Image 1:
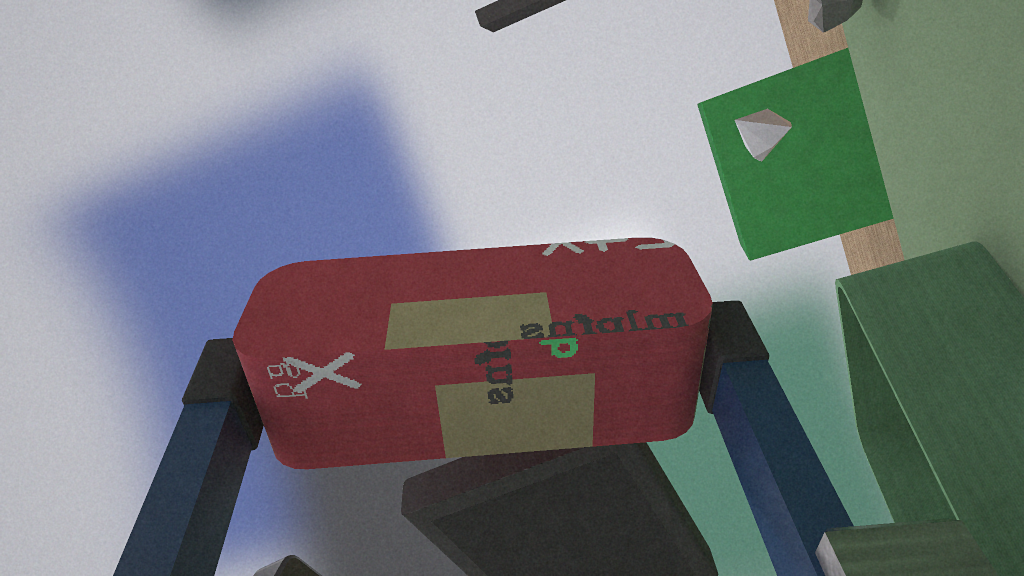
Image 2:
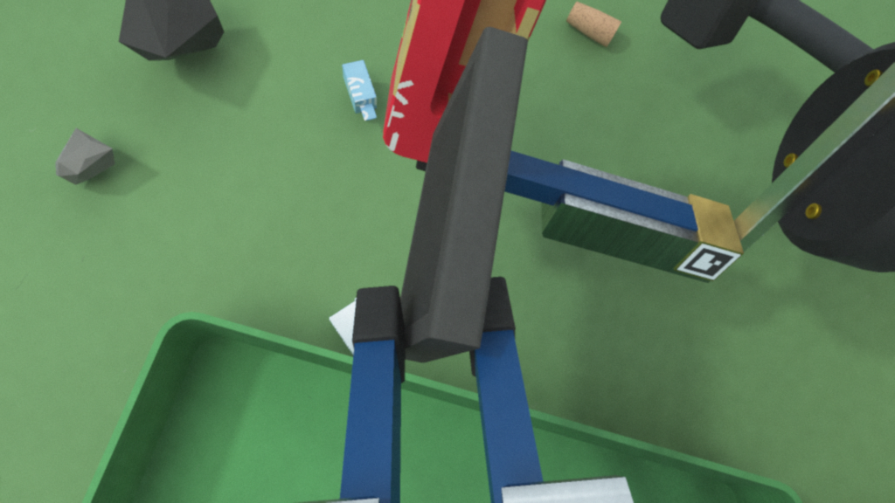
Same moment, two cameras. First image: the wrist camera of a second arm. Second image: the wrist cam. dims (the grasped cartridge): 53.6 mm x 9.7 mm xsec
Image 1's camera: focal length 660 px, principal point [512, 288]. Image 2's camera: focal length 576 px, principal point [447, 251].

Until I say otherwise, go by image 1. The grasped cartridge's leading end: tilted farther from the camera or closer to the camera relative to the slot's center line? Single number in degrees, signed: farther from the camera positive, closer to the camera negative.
-1
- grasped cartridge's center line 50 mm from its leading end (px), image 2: [437, 288]
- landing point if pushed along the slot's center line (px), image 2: [472, 64]
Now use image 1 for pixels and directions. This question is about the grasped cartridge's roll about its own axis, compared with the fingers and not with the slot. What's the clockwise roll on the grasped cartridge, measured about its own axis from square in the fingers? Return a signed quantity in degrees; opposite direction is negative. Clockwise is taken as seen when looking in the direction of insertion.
15
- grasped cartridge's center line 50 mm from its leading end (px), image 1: [597, 565]
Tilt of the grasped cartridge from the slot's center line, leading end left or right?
left
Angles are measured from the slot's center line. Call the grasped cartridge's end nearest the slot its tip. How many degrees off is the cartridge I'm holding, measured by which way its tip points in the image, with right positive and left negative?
-25°
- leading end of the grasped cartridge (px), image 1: [508, 456]
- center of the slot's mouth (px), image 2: [486, 30]
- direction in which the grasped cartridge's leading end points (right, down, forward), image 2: [0.17, -0.95, 0.27]
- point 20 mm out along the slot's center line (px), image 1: [463, 481]
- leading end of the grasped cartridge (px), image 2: [472, 95]
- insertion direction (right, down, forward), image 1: [-0.04, -0.82, -0.57]
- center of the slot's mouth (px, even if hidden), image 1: [454, 416]
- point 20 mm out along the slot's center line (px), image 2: [487, 76]
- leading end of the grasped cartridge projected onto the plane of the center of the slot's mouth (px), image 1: [504, 411]
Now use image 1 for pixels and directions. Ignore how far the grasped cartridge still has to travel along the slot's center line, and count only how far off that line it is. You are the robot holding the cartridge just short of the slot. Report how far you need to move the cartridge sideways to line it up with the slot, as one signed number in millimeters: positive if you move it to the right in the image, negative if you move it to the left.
-10 mm
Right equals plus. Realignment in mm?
-10 mm
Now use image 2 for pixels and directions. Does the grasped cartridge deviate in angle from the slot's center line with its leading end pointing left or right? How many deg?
right, 10°
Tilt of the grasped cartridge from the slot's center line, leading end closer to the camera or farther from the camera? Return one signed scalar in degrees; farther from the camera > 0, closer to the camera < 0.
-23
